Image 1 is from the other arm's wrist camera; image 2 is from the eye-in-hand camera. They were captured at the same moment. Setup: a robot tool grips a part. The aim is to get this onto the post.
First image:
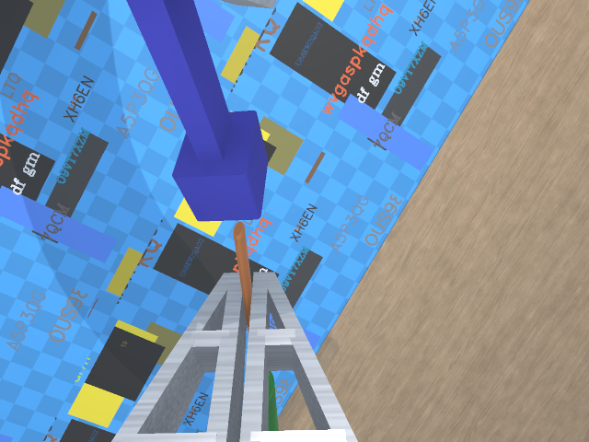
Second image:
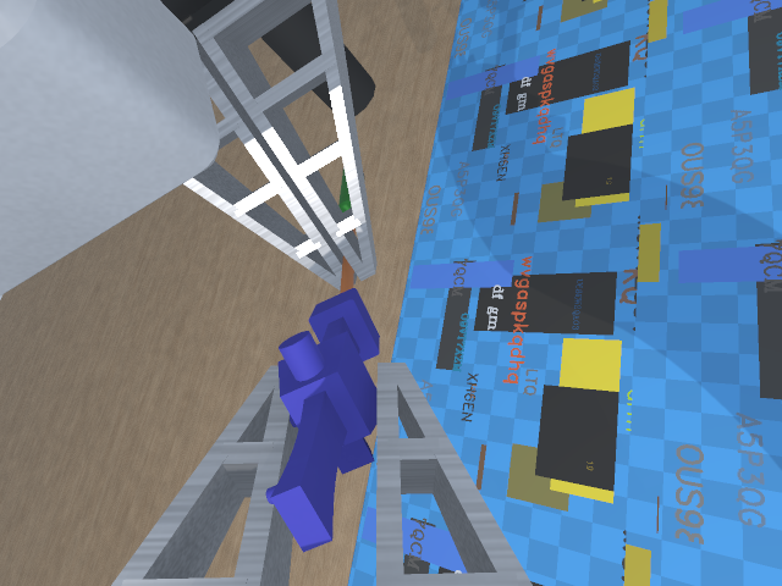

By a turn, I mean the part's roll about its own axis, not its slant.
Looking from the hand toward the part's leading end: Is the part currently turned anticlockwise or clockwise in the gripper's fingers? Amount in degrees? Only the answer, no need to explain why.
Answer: 23° anticlockwise
